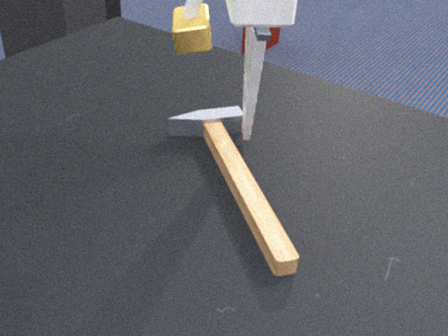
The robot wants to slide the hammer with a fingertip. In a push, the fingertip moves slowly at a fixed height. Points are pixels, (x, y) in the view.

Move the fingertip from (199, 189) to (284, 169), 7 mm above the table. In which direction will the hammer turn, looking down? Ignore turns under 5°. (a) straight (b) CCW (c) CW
b
